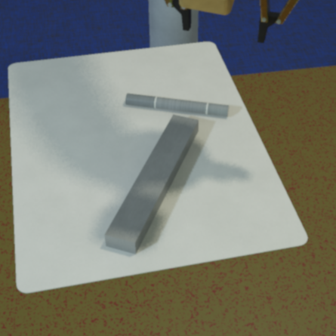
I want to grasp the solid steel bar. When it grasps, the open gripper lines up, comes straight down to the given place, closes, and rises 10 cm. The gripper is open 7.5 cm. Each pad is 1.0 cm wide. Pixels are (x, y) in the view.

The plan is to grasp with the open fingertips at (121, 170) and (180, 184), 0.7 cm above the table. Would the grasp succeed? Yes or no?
Yes
